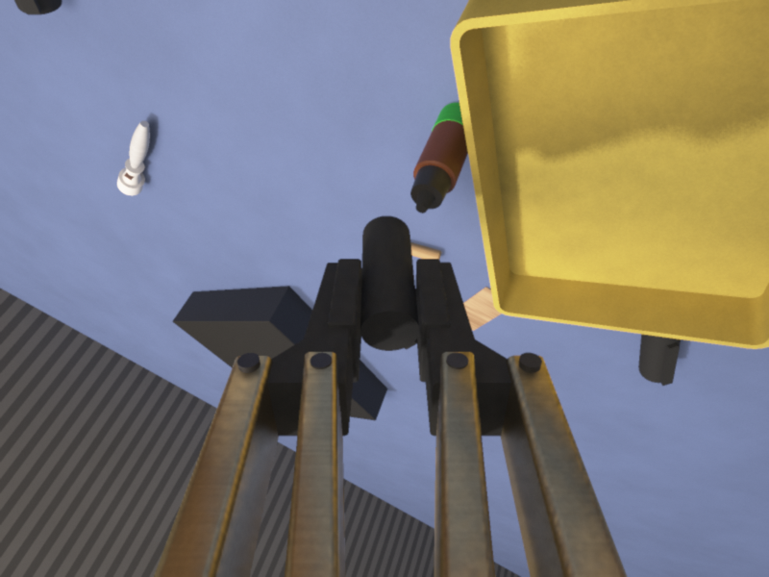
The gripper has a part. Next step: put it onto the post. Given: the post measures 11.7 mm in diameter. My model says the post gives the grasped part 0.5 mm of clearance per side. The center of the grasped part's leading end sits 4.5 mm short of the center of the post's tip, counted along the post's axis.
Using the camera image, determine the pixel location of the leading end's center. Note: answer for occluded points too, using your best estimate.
(386,235)
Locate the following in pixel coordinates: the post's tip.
(421,209)
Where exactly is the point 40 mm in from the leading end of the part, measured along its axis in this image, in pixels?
(389,325)
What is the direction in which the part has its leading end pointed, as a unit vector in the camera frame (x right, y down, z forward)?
[-0.02, -0.68, 0.73]
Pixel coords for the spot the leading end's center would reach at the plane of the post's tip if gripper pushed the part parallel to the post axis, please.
(390,225)
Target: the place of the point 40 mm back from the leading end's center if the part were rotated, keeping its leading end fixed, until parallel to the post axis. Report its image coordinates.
(338,337)
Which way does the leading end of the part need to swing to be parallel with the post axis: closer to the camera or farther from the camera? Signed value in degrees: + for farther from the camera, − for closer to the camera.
-19
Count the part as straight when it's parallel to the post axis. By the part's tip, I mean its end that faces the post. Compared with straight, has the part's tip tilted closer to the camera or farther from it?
Farther from the camera.
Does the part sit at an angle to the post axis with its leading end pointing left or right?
left
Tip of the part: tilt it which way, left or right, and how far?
16° to the right
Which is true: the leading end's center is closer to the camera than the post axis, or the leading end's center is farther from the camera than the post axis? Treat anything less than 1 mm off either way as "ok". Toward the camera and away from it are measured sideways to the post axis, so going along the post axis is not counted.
farther
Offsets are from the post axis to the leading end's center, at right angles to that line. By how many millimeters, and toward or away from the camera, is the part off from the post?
13.2 mm away from the camera.
